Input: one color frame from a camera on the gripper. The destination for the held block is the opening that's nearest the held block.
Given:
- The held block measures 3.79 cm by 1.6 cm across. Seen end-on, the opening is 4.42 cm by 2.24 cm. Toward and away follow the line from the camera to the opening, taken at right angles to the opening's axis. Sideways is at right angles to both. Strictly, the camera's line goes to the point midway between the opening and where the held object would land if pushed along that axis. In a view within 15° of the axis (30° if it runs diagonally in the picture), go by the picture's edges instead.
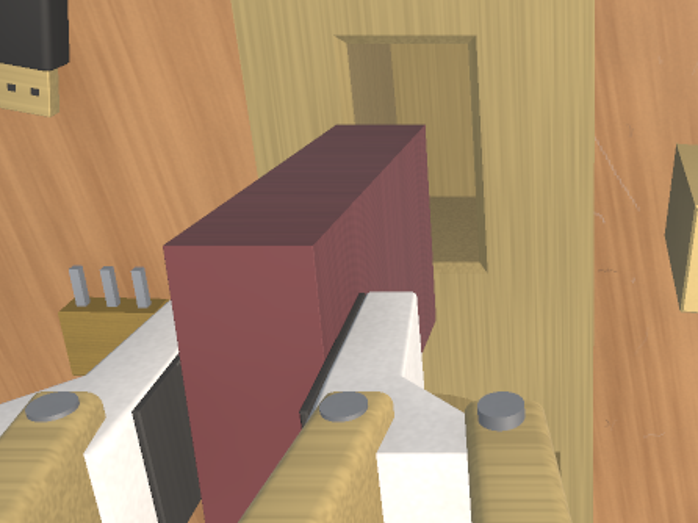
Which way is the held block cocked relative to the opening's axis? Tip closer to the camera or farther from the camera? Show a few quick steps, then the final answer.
Tip at [388, 225]
50 mm back along its center line: [310, 332]
If it were straight, that would be at [315, 364]
The difference has a component of 26.0 px closer to the camera
At about 6.29 px/mm, that's 26.0 / 6.29 = 4.1 mm
Its back end leans asin(4.1 / 50) = 5° that way, so its tip points farther from the camera
Final answer: Farther
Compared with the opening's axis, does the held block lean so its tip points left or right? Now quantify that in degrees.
Right, 3°
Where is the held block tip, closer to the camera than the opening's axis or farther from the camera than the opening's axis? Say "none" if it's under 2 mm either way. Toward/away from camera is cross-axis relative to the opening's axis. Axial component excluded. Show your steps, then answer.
Tip at [388, 225], opening at [414, 161]
Gap along the axis ≈ 10.2 mm
Pushed straight in, it lands at [398, 205]
Its miss has a component of 47.3 px farther from the camera
Scale that way ≈ 4.76 px/mm
Offset = 47.3 / 4.76 = 9.9 mm
Final answer: Farther
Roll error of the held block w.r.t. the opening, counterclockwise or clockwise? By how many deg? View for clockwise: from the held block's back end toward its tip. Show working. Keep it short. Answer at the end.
Across its tip, its midline runs from [345, 225] to [430, 225]
Matched to the opening, that would run from [345, 225] to [430, 225]
So it's rolled about 0°
Final answer: 0°
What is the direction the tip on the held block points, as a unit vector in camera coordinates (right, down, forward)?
[0.00, -0.32, 0.95]
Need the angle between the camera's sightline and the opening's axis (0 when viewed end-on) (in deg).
21°
